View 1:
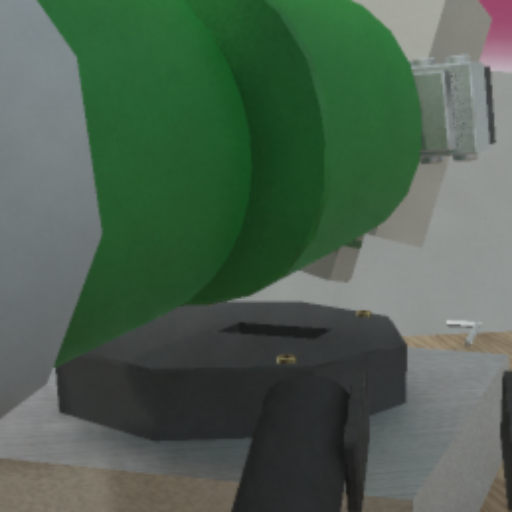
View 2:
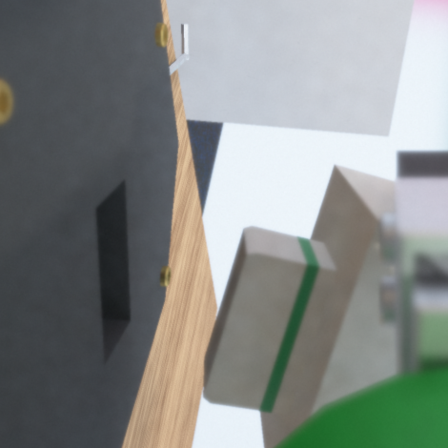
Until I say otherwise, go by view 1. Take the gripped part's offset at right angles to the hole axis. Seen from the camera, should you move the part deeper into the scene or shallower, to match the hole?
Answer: Deeper

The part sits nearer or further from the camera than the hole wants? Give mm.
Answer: Nearer, 3.1 mm.

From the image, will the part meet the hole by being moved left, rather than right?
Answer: Yes

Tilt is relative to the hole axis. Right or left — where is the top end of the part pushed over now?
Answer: It is pushed over to the right.

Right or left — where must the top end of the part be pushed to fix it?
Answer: It must be pushed to the left.

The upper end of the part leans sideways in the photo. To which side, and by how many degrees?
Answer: Right, 17°

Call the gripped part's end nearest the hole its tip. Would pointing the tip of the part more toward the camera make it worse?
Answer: Yes
